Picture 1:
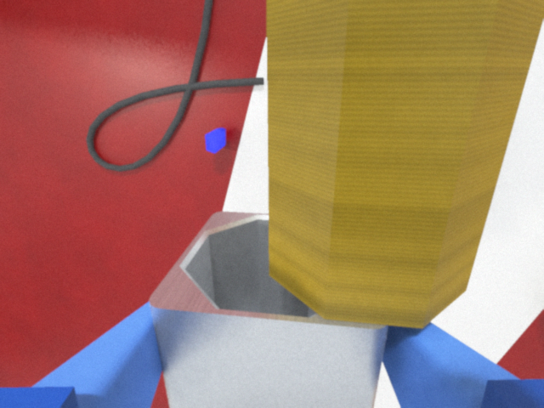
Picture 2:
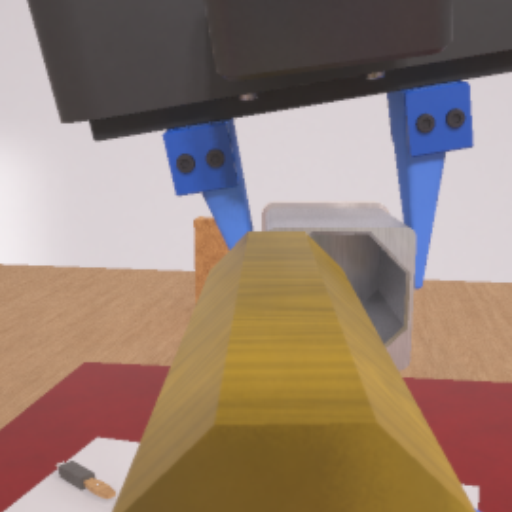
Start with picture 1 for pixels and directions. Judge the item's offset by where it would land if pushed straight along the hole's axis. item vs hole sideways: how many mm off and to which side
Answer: 18.6 mm, right

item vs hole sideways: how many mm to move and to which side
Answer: 18.6 mm, left

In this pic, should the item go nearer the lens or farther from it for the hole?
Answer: Farther

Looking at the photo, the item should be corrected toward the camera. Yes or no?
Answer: No

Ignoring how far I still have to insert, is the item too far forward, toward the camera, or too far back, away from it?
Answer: It's too far forward.
